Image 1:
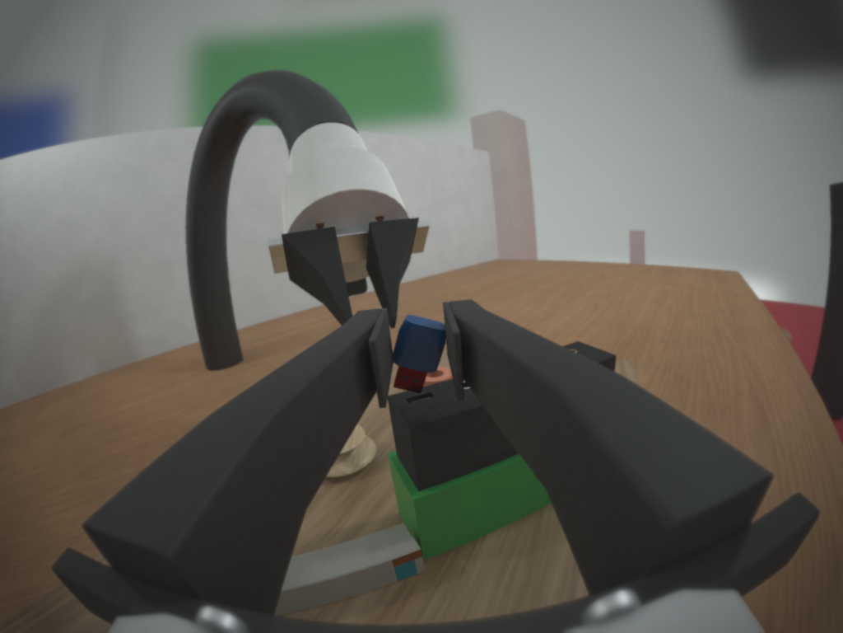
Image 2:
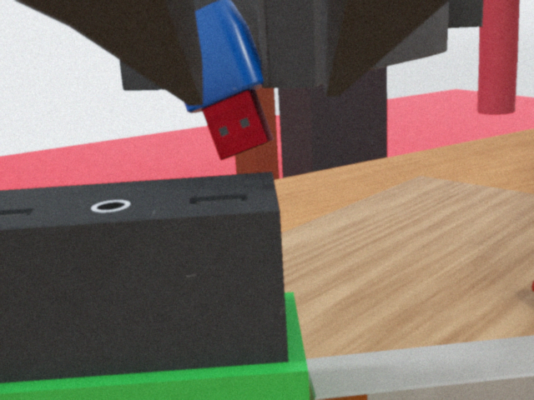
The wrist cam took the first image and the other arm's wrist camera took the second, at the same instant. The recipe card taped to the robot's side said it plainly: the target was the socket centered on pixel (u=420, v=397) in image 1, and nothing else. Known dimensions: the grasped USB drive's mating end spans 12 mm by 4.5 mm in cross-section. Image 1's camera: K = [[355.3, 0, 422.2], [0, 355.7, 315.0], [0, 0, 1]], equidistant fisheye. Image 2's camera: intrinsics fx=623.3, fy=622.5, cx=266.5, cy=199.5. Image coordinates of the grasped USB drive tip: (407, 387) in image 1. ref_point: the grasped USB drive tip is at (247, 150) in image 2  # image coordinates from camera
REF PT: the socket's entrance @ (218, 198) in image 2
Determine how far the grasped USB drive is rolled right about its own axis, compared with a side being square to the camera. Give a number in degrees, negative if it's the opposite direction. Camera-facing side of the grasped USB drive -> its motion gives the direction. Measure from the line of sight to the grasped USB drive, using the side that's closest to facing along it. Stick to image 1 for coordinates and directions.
6.9
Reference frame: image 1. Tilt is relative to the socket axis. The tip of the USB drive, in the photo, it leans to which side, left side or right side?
left
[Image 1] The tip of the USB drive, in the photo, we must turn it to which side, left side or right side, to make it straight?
right
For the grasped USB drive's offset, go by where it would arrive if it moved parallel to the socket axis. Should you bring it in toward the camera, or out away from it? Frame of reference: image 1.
Out away from it
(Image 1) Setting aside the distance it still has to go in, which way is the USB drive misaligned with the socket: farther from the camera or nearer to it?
Nearer
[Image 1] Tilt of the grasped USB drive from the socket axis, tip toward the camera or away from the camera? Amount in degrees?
Away, 8.5 degrees
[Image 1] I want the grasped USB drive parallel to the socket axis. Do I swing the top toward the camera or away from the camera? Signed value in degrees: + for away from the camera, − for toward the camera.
8.5
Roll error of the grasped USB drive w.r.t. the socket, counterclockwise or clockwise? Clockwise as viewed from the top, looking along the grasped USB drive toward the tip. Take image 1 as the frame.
Clockwise
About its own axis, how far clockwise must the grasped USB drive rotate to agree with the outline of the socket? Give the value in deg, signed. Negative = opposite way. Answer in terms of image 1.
-20.7
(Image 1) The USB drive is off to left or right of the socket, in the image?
Left
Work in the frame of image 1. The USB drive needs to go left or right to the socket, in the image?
Right
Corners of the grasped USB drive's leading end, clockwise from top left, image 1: (393, 382), (421, 388), (421, 393), (393, 387)
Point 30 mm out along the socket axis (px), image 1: (412, 334)
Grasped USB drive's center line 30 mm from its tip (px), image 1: (425, 324)
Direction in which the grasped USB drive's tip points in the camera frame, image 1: [-0.25, 0.90, 0.35]
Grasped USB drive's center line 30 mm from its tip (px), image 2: (199, 20)
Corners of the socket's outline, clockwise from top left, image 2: (190, 197), (247, 193), (247, 200), (188, 204)
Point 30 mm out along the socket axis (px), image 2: (206, 56)
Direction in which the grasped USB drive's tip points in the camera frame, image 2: [0.35, 0.94, 0.06]
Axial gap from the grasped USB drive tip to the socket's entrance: 9.0 mm
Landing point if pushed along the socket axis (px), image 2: (250, 190)
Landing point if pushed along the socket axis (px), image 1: (409, 406)
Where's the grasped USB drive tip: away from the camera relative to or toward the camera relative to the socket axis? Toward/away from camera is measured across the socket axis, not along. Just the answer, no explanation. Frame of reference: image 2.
Away
